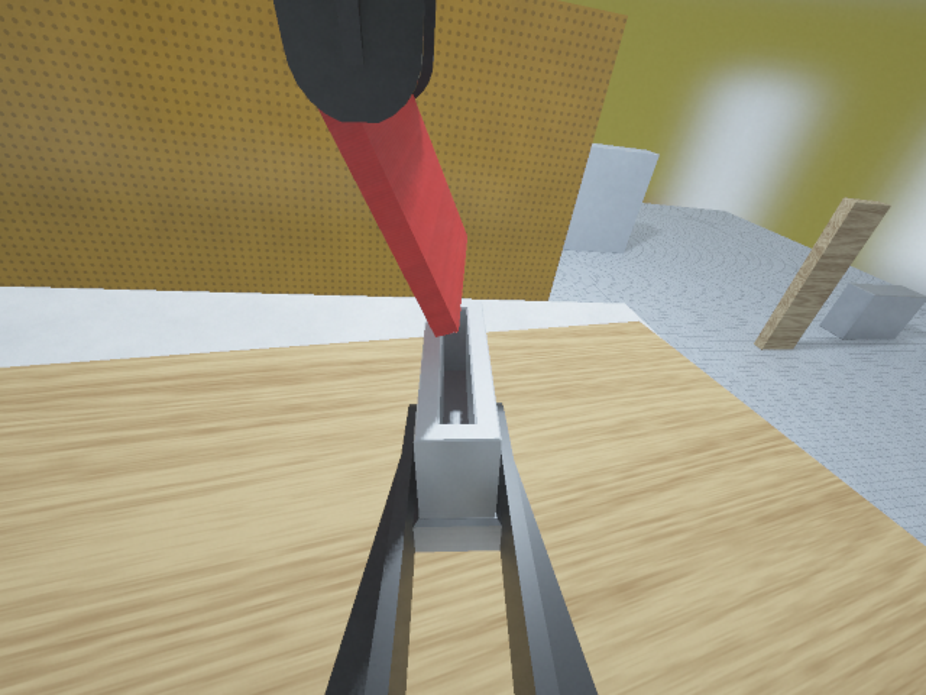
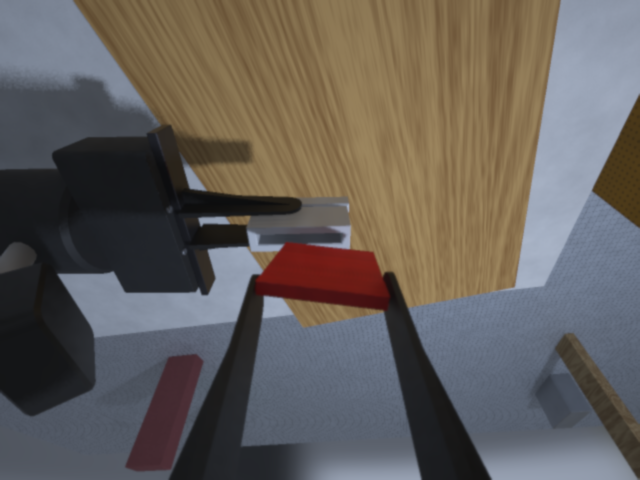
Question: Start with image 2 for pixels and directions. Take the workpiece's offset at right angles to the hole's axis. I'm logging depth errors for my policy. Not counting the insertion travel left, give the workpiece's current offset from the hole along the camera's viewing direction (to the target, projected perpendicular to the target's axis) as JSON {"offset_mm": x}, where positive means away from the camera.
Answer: {"offset_mm": -0.8}
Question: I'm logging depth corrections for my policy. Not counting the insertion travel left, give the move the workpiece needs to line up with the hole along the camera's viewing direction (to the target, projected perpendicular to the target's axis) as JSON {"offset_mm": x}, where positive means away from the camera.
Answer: {"offset_mm": 0.8}
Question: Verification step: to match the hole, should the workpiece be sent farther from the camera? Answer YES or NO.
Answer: YES
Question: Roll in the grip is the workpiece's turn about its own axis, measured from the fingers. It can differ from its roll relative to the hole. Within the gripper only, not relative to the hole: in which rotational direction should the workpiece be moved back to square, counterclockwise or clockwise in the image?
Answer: Counterclockwise
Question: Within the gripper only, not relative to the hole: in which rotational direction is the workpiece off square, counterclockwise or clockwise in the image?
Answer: Clockwise
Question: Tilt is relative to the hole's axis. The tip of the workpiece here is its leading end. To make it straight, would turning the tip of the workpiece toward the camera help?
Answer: Yes
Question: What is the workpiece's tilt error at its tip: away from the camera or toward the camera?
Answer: The tip is off by 21° away from the camera.
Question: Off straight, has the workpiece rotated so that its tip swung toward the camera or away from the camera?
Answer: Away from the camera
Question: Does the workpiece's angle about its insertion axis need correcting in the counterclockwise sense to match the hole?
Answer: Yes.
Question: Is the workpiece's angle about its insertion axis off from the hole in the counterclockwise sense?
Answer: No.
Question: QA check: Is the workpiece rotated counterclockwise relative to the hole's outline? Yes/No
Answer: No
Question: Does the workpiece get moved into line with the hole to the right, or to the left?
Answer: left
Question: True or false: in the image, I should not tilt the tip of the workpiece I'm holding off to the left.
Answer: False
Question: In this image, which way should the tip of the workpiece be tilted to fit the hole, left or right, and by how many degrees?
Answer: Left, 6 degrees
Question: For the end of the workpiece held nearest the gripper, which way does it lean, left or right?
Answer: left
